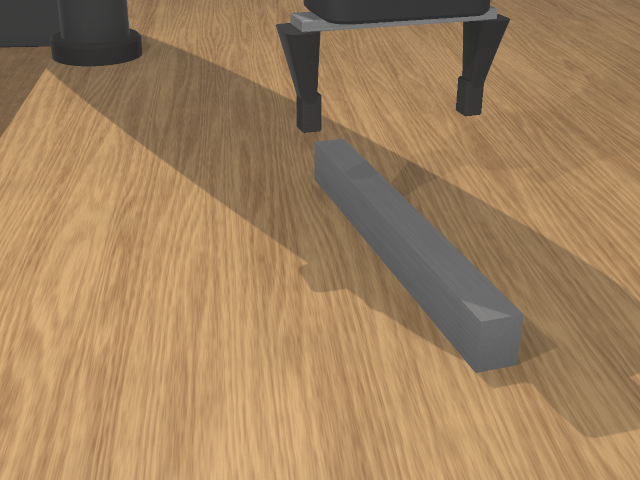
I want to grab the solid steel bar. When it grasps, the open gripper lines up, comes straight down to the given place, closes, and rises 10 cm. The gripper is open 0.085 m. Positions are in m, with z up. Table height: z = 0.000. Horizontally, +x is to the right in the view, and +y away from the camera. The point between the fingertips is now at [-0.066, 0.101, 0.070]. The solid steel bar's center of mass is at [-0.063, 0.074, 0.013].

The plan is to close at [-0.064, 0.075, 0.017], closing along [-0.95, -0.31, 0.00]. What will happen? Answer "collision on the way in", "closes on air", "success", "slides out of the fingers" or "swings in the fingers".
success
